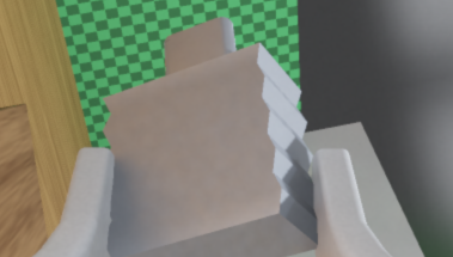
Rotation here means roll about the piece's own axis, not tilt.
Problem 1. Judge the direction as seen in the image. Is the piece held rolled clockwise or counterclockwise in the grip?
counterclockwise
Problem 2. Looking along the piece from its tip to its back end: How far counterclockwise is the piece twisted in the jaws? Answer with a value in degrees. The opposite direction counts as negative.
-27
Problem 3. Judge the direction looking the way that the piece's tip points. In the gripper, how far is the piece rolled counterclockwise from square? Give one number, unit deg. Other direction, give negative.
+27
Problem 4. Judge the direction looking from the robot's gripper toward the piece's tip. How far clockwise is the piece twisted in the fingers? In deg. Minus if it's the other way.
-27
